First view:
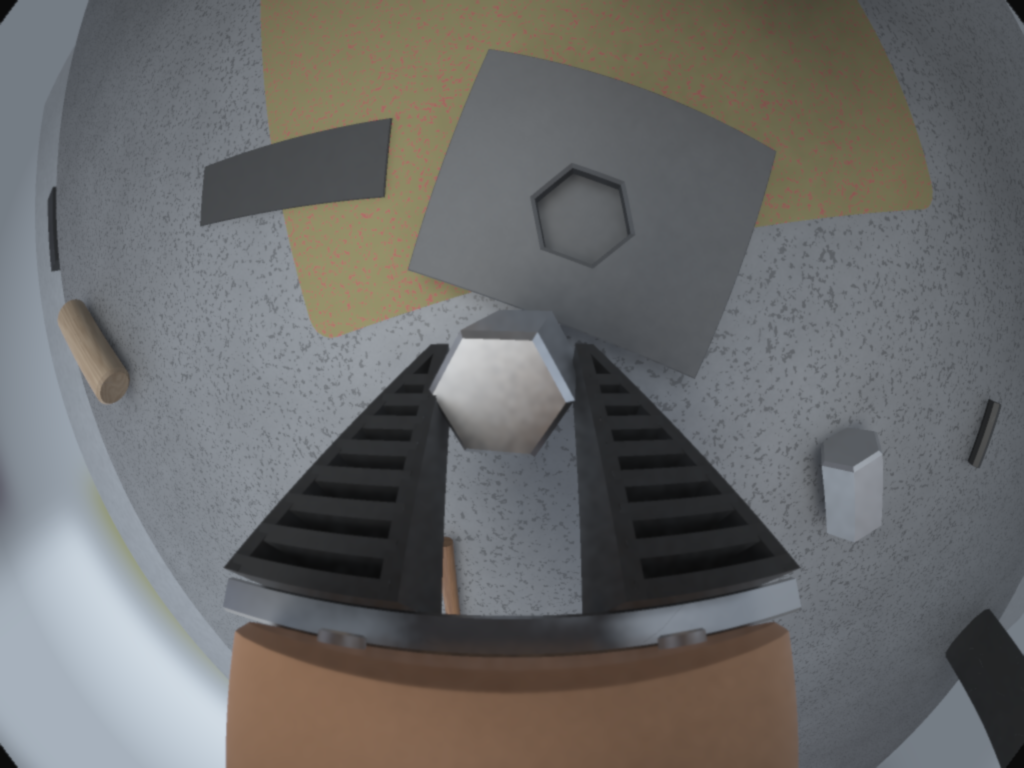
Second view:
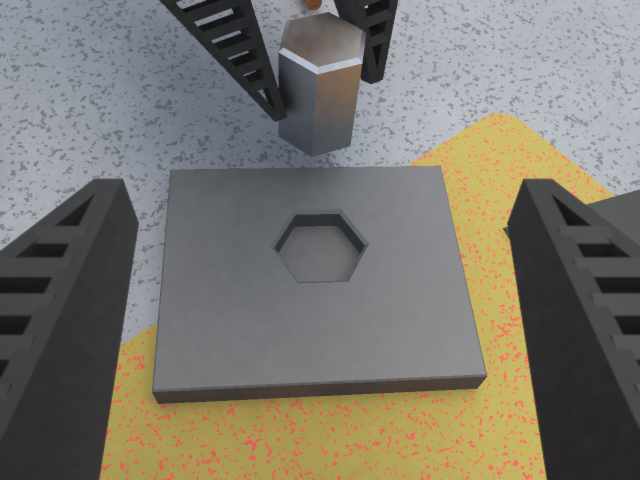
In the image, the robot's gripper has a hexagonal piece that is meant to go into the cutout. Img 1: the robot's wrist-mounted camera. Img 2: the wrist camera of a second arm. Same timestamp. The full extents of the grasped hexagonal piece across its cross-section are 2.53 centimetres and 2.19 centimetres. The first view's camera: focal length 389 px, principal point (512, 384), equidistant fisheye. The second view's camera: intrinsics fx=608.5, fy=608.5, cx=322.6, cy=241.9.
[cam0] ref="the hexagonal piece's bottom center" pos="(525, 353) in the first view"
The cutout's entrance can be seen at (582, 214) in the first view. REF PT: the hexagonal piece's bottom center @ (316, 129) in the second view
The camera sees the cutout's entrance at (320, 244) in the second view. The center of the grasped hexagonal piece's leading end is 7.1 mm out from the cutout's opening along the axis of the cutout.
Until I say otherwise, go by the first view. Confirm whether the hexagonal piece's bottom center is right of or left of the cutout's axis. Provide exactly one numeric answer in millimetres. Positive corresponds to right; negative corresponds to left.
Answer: -13
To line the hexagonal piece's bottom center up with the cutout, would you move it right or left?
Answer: Right
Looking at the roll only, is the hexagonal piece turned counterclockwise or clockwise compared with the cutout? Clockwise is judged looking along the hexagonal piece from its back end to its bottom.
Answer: Counterclockwise
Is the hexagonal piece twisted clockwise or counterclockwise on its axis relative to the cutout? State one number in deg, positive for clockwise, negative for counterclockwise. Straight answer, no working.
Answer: -19
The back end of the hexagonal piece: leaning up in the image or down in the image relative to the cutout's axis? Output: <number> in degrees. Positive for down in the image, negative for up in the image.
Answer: +1
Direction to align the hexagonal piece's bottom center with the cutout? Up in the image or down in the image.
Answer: Up
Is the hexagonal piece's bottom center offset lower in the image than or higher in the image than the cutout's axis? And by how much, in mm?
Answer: Lower, 35 mm
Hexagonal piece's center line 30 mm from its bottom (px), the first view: (501, 390)
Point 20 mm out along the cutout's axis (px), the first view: (583, 200)
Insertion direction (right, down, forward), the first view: [0.17, -0.28, 0.95]
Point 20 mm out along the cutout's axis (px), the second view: (324, 203)
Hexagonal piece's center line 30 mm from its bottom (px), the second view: (322, 50)
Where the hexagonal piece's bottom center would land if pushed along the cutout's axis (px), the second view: (315, 144)
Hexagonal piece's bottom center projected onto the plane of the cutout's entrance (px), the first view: (529, 348)
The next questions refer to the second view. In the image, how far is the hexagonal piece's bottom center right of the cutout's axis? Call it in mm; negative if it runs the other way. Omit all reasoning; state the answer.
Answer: -4
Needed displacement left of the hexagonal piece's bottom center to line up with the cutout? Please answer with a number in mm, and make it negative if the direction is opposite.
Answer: -4
